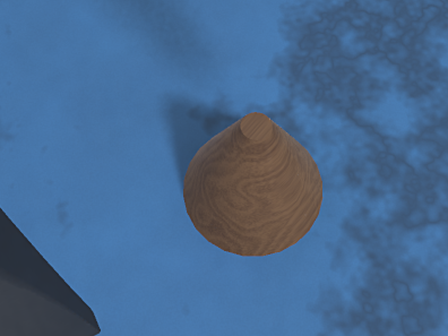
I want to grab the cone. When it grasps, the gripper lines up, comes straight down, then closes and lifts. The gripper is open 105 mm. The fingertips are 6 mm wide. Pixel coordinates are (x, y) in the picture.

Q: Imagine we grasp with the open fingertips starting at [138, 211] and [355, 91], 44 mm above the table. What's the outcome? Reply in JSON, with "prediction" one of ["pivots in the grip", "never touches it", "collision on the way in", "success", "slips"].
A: {"prediction": "success"}
